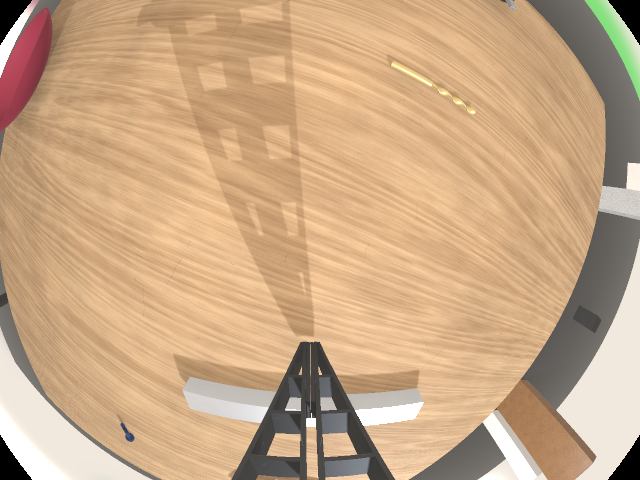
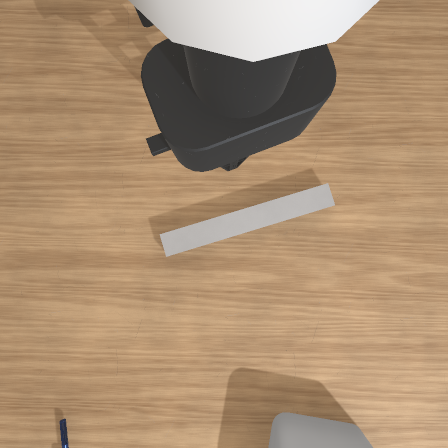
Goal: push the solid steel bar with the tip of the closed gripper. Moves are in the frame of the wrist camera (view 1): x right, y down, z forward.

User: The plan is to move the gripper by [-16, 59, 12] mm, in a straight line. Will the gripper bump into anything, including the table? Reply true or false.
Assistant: true

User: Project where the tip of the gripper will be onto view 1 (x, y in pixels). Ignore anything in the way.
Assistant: [290, 410]

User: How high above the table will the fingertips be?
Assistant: 8 mm

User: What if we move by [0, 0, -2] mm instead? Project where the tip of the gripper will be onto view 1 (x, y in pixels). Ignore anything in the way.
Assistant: [310, 353]

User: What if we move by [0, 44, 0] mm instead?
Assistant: [311, 407]

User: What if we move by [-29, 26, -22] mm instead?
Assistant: [256, 405]
